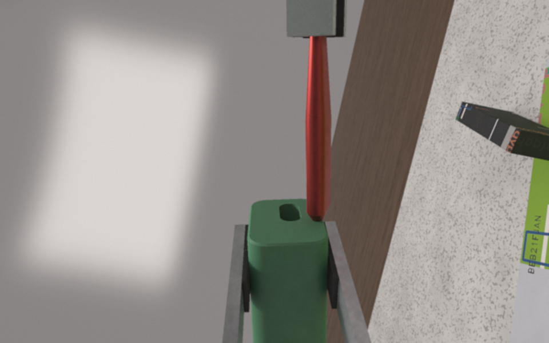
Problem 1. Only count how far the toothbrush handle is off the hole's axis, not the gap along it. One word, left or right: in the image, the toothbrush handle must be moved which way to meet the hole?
left
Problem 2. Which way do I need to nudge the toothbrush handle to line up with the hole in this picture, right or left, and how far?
Left, 11.9 mm
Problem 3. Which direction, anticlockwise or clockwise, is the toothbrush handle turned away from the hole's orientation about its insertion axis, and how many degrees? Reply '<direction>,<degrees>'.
clockwise,21
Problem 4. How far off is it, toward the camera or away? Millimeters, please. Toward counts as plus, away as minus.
+4.8 mm
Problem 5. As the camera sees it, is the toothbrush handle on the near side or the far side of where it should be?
the near side
